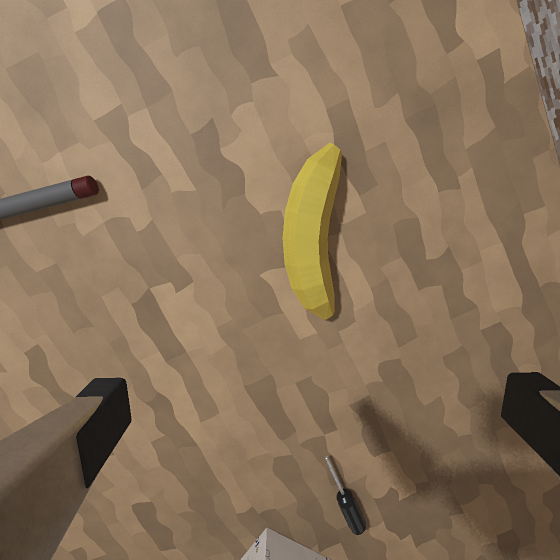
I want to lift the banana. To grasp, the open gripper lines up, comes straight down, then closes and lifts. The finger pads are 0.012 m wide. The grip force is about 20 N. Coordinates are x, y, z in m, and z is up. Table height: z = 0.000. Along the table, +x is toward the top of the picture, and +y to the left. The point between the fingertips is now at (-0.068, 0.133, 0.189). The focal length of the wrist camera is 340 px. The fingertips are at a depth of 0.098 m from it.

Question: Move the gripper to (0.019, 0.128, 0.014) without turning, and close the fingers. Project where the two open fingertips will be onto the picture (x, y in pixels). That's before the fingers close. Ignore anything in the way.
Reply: (226, 150) and (374, 148)

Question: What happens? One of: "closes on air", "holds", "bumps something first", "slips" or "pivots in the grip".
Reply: slips
